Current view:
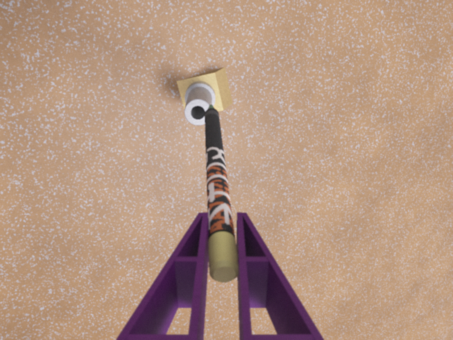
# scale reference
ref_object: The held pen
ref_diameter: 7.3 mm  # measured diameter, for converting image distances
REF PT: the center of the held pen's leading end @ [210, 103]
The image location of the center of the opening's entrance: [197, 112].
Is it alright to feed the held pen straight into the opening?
Not yet. Tilt the held pen's back end 2° to the left, pivoting on its leading end. Move the held pen 7 mm to the left and 9 mm away from the viewer. Then guide it straight in.

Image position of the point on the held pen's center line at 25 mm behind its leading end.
[212, 120]

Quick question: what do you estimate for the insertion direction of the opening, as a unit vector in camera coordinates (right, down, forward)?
[-0.03, -0.46, 0.89]

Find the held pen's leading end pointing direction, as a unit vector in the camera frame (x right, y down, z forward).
[-0.06, -0.49, 0.87]

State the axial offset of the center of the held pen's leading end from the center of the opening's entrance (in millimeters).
9

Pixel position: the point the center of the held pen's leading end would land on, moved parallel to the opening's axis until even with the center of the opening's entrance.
[211, 99]

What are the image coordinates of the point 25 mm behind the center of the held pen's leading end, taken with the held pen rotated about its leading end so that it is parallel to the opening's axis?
[210, 118]
